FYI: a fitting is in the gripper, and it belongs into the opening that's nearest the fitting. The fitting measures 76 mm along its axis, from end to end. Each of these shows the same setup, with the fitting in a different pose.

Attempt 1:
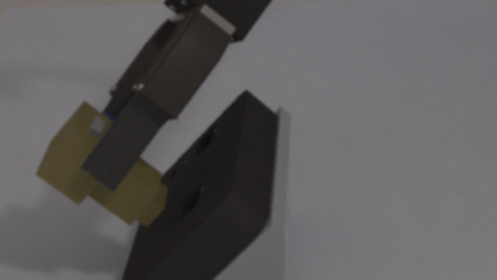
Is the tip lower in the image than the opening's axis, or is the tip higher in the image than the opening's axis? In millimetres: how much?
lower, 15 mm
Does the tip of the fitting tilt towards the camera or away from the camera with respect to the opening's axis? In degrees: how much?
away, 0.9°
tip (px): (157, 207)

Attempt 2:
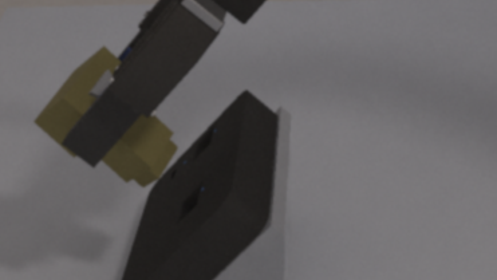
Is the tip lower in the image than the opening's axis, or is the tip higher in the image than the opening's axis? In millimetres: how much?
higher, 6 mm
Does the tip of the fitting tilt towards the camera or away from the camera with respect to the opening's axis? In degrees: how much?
away, 2.1°
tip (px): (161, 167)

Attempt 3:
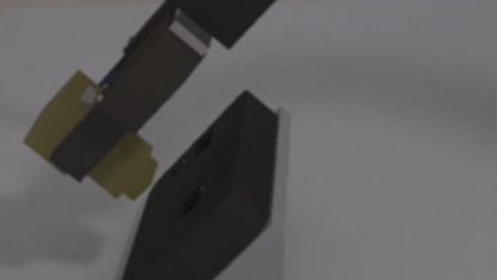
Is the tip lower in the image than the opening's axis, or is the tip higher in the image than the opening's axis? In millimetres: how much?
lower, 6 mm
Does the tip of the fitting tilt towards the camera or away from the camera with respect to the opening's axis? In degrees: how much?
away, 0.7°
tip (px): (146, 182)

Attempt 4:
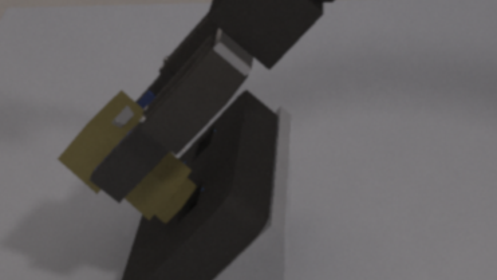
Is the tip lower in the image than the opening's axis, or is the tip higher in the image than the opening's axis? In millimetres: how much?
lower, 4 mm
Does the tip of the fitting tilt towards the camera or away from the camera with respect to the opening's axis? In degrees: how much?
towards, 8.8°
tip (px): (181, 204)

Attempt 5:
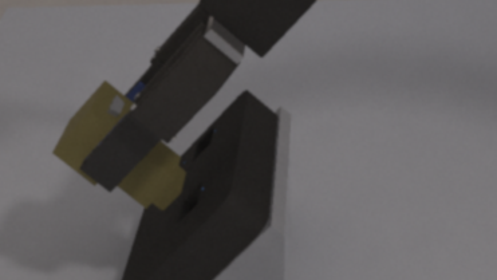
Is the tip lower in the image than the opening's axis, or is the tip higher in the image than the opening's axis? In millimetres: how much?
0 mm
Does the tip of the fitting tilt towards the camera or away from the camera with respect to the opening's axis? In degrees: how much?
0.0°
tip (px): (175, 191)
